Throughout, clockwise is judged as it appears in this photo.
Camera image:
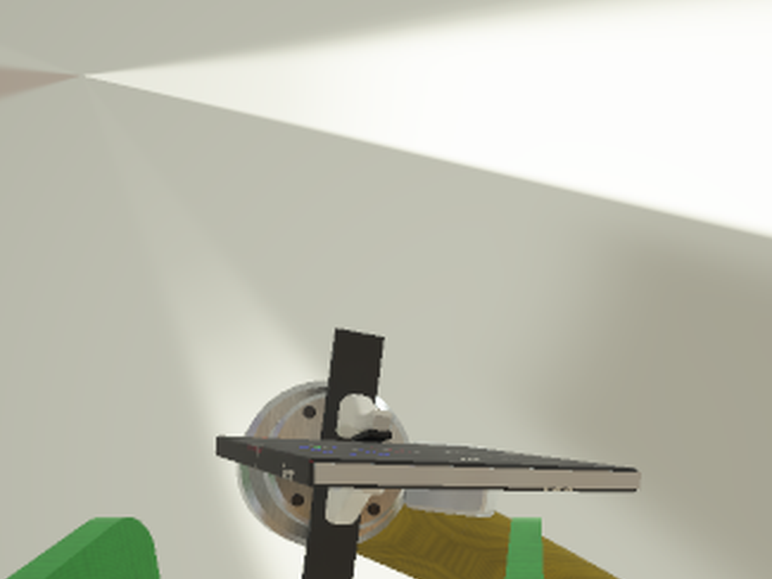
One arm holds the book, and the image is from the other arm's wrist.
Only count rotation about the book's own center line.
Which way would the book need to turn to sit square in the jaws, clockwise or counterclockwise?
clockwise
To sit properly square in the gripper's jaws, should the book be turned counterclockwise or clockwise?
clockwise
